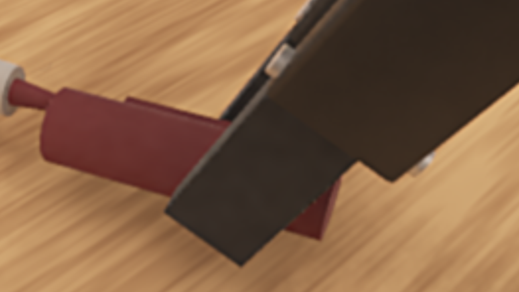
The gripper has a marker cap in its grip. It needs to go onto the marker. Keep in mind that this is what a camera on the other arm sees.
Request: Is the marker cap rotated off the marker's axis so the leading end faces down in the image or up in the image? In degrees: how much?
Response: Down, 0.5 degrees
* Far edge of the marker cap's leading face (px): (68, 127)
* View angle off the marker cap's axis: 69.1 degrees
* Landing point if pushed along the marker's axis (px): (52, 123)
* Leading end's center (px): (55, 124)
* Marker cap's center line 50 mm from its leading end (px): (299, 191)
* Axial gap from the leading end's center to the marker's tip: 0.7 mm
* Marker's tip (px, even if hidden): (61, 104)
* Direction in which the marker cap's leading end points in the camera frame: [-0.90, -0.28, 0.33]
